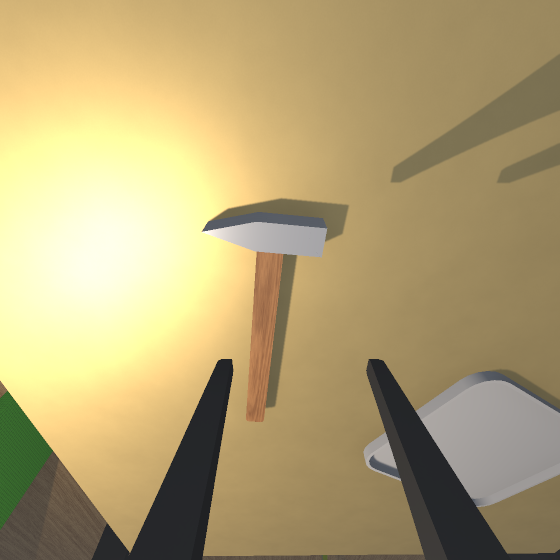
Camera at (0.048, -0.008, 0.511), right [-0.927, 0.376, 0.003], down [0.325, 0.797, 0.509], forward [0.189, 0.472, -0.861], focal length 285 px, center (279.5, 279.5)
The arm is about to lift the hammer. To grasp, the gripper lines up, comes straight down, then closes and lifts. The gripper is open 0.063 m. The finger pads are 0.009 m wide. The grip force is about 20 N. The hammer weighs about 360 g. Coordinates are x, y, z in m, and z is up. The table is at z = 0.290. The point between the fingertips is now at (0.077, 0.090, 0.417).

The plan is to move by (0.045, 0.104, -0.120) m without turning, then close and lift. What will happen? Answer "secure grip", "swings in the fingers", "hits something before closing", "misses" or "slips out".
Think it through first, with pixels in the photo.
Open fingertips: (255, 353) and (316, 354)
Their height above the table: 0.007 m
Way in: a finger hits the hammer at (254, 364).
Answer: hits something before closing
